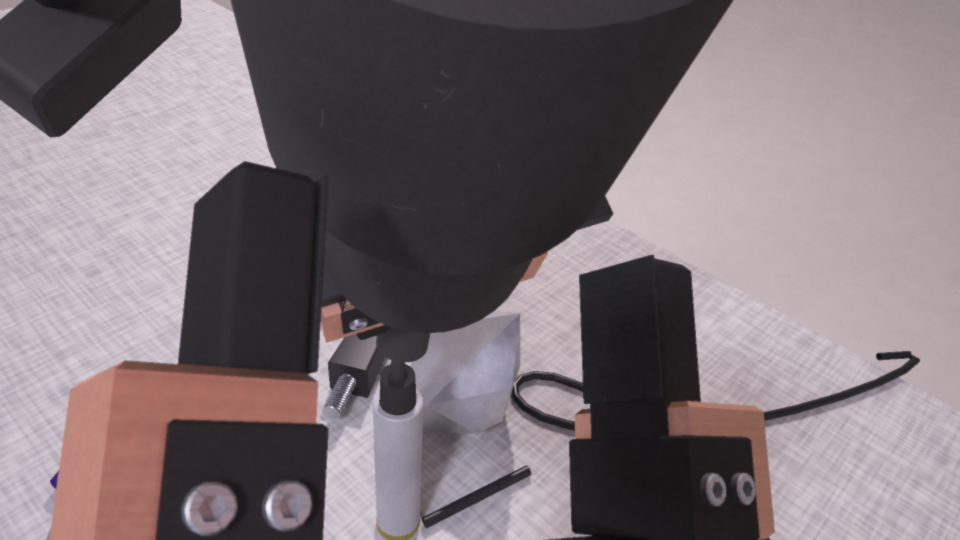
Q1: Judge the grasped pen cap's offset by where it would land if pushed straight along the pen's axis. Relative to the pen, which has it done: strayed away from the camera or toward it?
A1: toward
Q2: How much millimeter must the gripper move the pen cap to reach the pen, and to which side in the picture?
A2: 1.5 mm to the left
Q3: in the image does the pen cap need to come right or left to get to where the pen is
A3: left
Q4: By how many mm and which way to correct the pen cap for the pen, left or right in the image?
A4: 1.5 mm left
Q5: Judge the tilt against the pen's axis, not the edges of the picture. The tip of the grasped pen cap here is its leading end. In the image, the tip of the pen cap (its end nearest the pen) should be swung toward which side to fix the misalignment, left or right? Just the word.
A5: right
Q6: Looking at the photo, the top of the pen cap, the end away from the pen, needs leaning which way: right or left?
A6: left
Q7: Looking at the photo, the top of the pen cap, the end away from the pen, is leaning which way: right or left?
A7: right
